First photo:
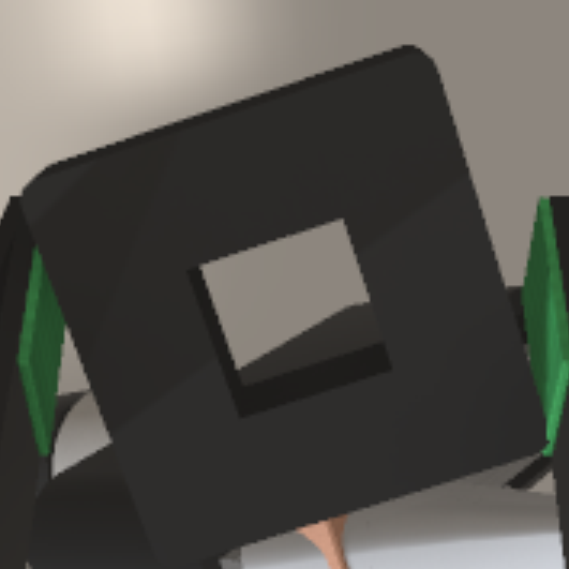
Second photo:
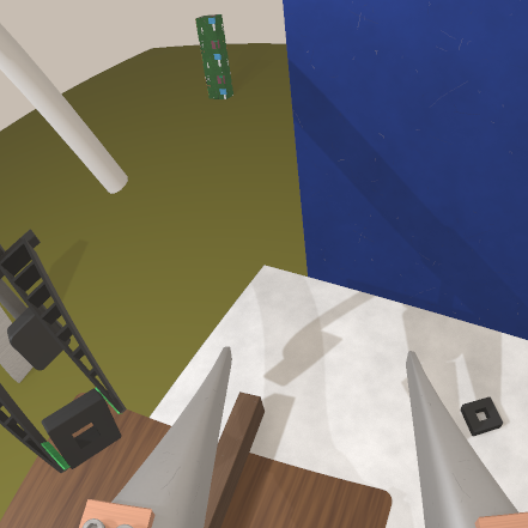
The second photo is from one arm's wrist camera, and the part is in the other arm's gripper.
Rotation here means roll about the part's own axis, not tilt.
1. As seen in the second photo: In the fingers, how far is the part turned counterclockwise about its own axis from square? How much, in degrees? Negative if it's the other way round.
-18
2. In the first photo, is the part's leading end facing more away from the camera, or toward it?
away
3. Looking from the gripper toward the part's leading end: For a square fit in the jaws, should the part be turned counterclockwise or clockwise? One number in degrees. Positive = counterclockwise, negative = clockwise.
-18
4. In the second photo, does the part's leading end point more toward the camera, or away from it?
toward
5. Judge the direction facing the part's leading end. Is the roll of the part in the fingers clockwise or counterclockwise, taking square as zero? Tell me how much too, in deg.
clockwise, 18°
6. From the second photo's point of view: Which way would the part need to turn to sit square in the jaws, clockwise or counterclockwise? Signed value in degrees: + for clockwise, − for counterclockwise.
-18
